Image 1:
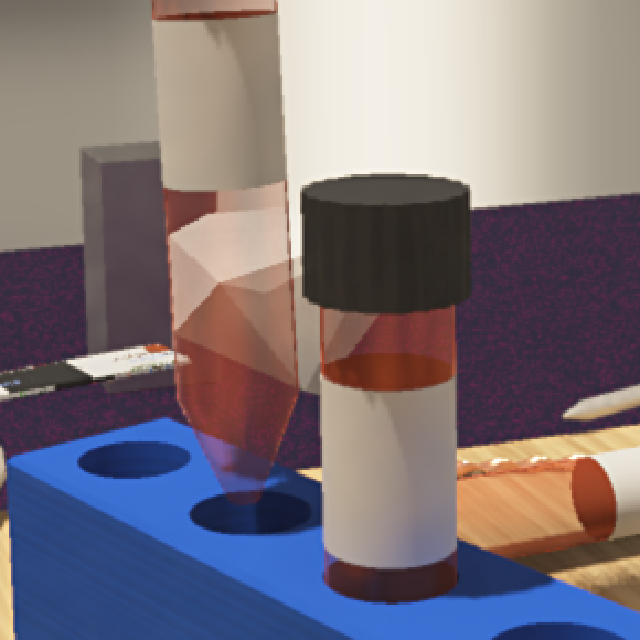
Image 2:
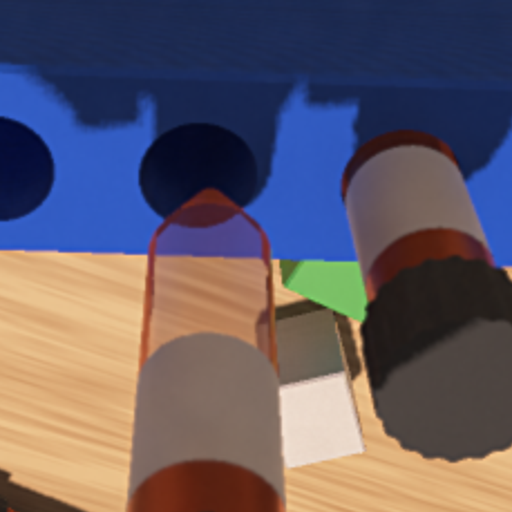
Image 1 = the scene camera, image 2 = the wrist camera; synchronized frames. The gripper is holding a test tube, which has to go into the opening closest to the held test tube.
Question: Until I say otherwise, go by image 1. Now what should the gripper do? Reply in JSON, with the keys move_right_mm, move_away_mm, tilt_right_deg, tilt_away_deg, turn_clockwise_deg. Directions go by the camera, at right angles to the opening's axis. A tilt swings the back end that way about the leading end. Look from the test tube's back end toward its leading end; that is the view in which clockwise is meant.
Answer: {"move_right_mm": 1.0, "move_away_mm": 3.3, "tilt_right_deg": 2, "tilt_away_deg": -2, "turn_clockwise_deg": 0}
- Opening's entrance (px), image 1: (250, 512)
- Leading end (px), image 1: (244, 500)
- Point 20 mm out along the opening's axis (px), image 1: (247, 389)
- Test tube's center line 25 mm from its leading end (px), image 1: (234, 342)
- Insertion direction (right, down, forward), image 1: [0.02, 0.99, 0.15]
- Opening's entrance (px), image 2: (198, 176)
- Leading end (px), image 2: (210, 201)
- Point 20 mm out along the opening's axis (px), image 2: (201, 240)
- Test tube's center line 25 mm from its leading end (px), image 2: (209, 286)
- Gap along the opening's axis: 3.2 mm
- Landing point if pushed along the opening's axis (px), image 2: (209, 191)
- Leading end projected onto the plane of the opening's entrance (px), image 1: (244, 520)
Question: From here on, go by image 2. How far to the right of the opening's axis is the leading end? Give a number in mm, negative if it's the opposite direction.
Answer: 1.7
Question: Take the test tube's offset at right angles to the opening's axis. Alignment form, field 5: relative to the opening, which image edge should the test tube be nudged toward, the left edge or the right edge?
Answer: Left edge
